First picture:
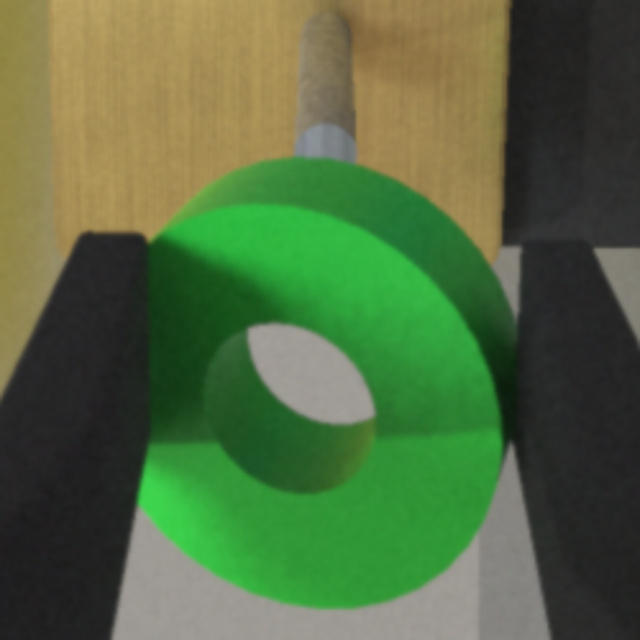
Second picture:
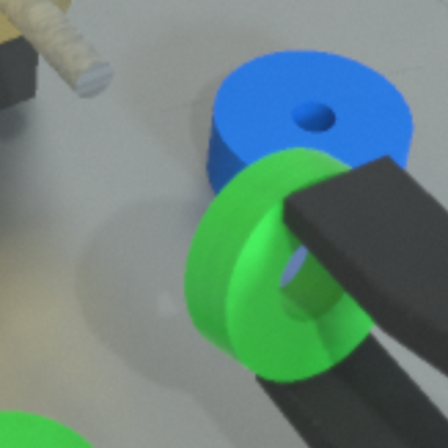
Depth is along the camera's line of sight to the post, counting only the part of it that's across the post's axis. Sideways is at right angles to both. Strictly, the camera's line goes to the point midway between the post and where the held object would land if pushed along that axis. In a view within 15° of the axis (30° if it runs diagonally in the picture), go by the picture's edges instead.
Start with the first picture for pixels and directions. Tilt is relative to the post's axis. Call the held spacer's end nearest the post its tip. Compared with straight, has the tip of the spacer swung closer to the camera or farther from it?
farther
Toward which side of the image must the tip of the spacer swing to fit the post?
Left
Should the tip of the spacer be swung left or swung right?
It should be swung left.
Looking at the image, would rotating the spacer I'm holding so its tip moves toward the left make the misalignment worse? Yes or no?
No
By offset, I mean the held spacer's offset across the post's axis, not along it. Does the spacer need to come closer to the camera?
No.
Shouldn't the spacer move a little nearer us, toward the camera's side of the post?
No
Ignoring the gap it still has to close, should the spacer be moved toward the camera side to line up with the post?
No
